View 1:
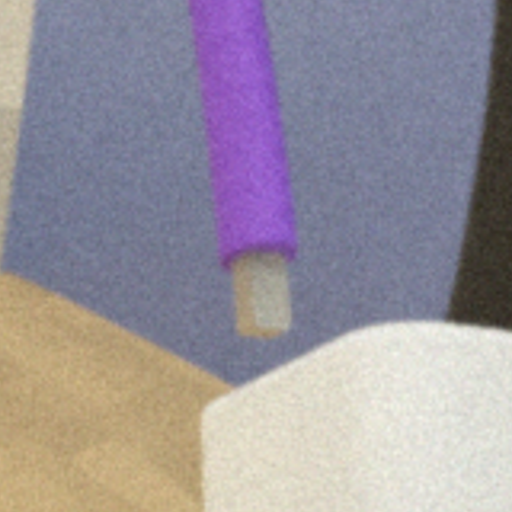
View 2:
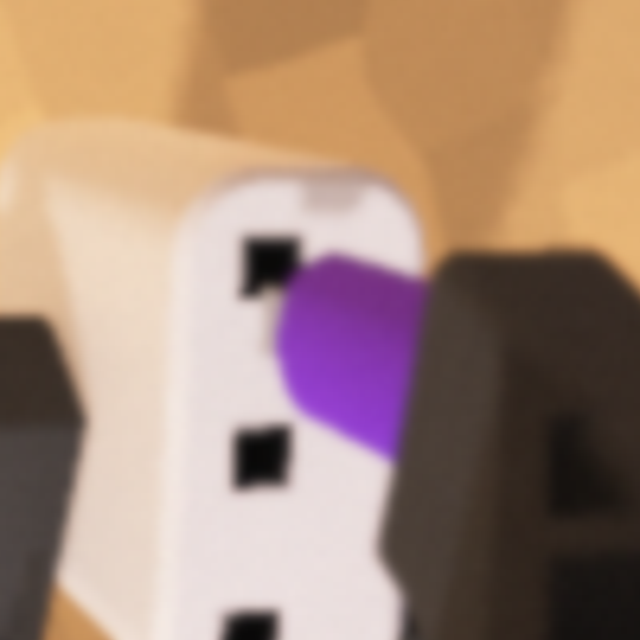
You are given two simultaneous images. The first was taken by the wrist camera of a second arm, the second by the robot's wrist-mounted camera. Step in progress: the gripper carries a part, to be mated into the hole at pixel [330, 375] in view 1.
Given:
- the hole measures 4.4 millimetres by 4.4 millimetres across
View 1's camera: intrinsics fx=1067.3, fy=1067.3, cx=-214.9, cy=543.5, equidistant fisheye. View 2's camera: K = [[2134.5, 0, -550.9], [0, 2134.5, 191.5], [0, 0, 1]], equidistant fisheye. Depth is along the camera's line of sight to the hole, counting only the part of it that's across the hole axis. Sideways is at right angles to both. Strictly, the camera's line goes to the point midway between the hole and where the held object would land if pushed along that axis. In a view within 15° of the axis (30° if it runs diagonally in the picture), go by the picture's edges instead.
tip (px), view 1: [264, 332]
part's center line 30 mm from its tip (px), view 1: [235, 67]
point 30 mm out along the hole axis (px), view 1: [295, 78]
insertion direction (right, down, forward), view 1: [-0.01, 1.00, -0.06]
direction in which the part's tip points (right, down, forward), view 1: [-0.01, 1.00, -0.06]
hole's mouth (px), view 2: [262, 457]
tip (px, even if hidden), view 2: [287, 319]
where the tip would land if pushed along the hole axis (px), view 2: [253, 305]
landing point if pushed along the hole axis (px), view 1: [268, 397]

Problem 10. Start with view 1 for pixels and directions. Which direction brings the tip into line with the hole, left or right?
right

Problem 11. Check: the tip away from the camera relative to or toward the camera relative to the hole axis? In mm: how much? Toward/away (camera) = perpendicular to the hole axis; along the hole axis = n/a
away, 9 mm

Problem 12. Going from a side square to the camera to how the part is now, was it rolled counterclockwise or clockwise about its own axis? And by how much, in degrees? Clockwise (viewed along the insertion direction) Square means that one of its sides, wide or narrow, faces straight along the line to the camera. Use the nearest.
Hard to tell from this view: probably between 2° clockwise and 35° counterclockwise. I'd look again from closer, or from another side.
